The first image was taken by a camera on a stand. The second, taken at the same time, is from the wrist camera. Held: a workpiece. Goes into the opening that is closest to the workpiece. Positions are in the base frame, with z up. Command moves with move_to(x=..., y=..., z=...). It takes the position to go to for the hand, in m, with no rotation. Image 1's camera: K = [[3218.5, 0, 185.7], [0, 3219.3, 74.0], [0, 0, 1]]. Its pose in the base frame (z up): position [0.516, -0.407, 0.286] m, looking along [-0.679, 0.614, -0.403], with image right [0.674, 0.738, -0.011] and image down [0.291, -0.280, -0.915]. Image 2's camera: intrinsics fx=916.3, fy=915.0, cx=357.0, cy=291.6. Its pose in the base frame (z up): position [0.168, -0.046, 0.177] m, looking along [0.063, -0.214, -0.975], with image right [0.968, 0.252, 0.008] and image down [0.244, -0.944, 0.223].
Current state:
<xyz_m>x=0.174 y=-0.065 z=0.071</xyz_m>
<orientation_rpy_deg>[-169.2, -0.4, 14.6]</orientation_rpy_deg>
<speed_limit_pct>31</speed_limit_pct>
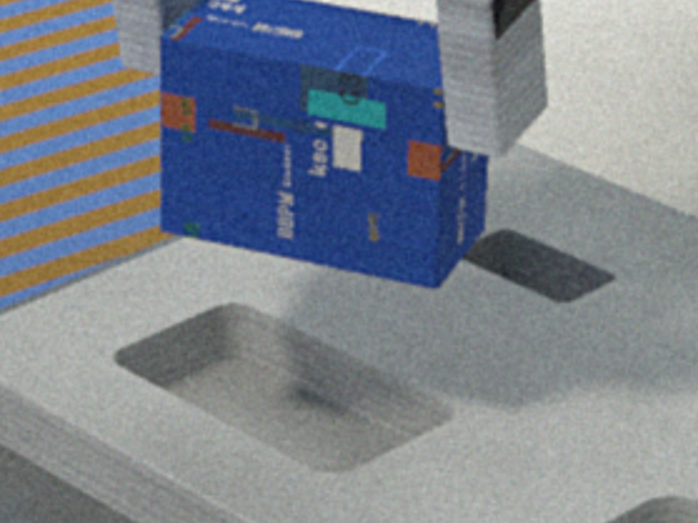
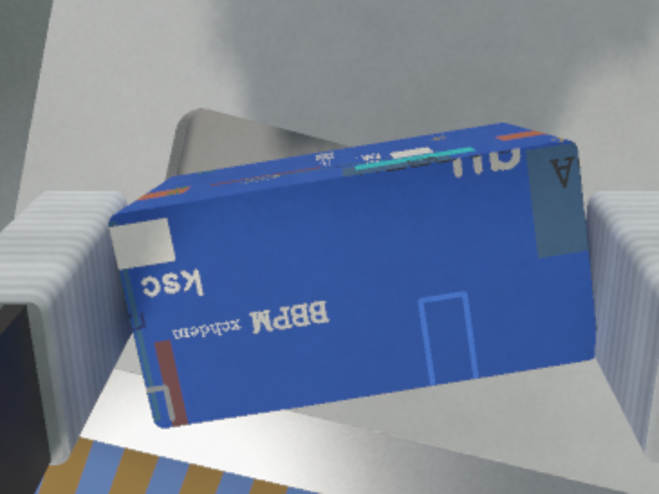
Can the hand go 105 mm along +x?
move_to(x=0.279, y=-0.065, z=0.071)
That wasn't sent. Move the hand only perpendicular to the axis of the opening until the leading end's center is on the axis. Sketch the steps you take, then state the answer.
Now at x=0.174 y=-0.065 z=0.071
Move by x=-0.004 y=-0.006 z=0.000
x: 0.174 - 0.004 = 0.170
y: -0.065 - 0.006 = -0.071
z: 0.071 + 0.000 = 0.071
Answer: move_to(x=0.170, y=-0.071, z=0.071)
